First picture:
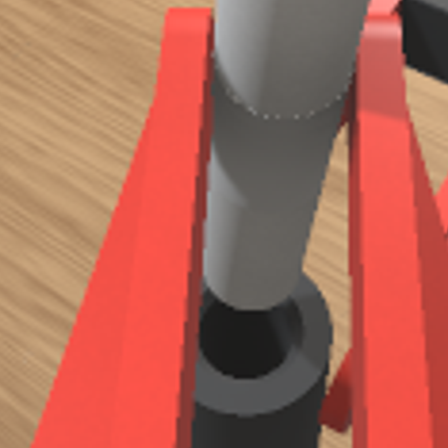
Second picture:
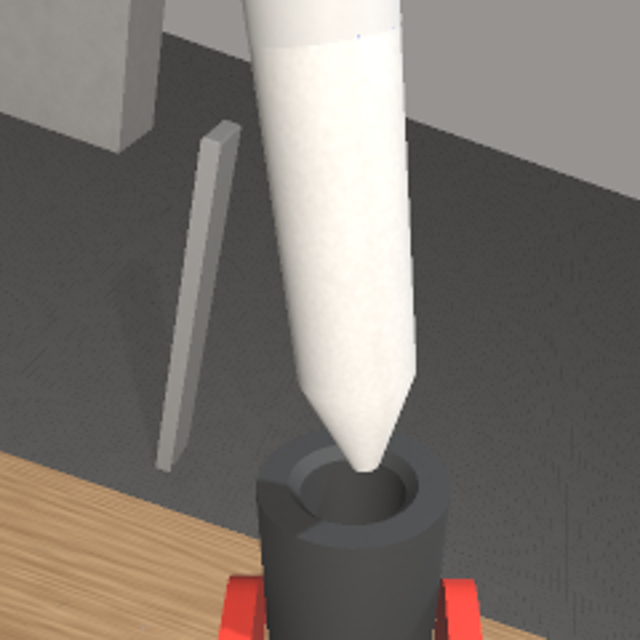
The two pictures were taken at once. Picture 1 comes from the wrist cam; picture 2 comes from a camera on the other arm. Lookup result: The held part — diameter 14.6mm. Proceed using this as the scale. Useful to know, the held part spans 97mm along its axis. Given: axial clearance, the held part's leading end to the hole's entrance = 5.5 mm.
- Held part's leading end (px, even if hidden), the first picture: [246, 292]
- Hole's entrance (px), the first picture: [245, 329]
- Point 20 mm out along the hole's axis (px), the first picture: [245, 269]
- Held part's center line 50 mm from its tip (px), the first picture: [268, 152]
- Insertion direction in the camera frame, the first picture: [0.00, 0.63, 0.78]
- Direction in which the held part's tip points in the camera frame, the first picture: [-0.06, 0.53, 0.85]
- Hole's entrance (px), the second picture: [353, 482]
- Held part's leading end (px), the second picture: [365, 464]
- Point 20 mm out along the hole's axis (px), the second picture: [356, 354]
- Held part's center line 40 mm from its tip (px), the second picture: [333, 131]
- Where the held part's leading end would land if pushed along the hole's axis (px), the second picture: [364, 496]
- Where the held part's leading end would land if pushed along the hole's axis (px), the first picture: [247, 308]
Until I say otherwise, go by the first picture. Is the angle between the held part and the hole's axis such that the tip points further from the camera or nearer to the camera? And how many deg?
Further, 7°
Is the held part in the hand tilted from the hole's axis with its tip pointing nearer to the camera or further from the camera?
Further
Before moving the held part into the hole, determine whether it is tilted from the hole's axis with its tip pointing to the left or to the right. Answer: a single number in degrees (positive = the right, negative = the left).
-3
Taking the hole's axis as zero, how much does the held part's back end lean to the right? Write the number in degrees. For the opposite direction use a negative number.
+3
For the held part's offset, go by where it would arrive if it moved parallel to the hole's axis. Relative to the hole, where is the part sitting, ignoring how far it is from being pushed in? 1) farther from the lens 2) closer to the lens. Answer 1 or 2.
1
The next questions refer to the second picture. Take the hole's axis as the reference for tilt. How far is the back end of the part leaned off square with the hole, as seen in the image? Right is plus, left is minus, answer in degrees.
-6°
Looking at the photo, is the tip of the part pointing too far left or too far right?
It's pointing too far right.
